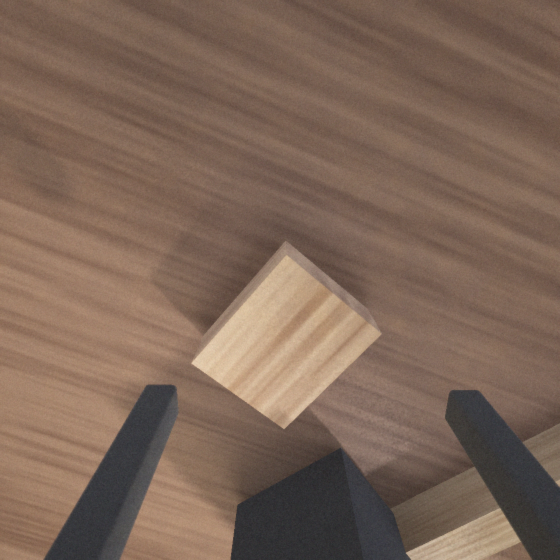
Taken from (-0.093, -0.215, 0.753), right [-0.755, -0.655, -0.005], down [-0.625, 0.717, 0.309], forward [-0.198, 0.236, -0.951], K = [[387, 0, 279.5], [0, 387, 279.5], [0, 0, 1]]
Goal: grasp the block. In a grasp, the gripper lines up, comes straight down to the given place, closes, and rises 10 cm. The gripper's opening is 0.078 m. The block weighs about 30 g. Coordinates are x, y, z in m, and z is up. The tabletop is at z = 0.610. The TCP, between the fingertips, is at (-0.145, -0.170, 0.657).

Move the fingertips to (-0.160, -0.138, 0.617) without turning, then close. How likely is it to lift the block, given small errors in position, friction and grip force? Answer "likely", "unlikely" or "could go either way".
unlikely
